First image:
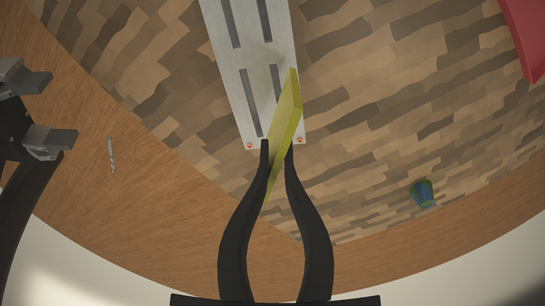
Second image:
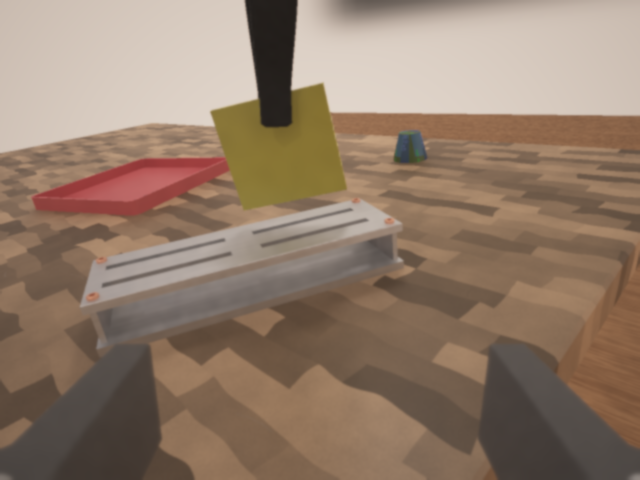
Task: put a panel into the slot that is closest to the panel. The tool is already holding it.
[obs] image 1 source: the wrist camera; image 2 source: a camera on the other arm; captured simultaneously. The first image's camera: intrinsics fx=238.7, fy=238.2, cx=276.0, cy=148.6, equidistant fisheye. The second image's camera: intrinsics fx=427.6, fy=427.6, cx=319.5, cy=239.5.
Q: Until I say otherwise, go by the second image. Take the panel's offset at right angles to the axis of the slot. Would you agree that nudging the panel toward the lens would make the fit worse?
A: Yes
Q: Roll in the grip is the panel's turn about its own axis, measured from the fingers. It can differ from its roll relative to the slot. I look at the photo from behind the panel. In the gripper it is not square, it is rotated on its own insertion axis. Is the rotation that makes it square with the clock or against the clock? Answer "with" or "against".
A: against
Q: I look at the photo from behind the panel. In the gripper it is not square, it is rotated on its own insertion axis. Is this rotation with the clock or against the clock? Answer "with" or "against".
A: with
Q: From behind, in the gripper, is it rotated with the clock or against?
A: with
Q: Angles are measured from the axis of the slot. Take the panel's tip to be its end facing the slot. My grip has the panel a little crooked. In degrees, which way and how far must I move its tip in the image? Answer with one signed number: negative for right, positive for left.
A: 7°
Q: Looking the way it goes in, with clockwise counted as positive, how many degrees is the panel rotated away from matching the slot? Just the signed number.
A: +25
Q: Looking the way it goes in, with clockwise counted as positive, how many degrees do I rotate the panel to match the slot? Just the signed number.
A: -25
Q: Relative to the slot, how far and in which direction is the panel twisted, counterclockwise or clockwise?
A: It's twisted 25° clockwise.
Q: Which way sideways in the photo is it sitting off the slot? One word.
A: left
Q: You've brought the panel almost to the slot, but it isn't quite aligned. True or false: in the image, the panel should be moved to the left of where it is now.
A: False
